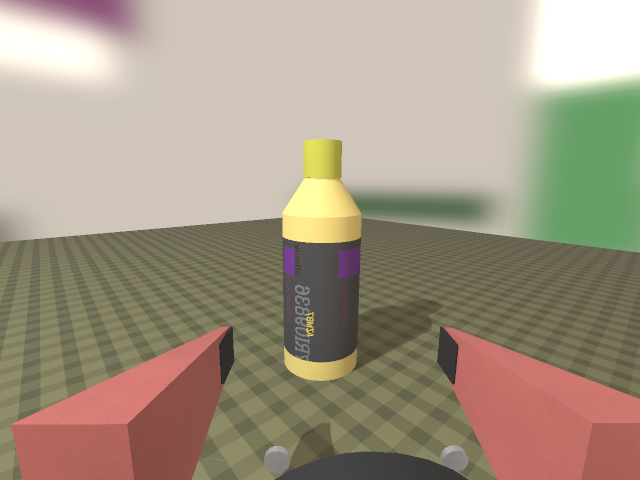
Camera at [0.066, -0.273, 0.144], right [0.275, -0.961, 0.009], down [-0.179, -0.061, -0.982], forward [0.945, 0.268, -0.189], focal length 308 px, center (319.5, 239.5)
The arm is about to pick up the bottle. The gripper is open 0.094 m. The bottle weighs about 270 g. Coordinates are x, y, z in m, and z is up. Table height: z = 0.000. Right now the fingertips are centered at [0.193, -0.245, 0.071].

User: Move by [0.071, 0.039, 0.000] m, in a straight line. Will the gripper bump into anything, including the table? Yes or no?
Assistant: No

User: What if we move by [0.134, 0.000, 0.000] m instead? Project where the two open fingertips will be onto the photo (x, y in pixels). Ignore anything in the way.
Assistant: [317, 266] and [424, 267]

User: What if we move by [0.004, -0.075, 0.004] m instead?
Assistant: [404, 359] and [635, 359]

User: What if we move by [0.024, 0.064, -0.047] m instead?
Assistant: [166, 379] and [319, 379]
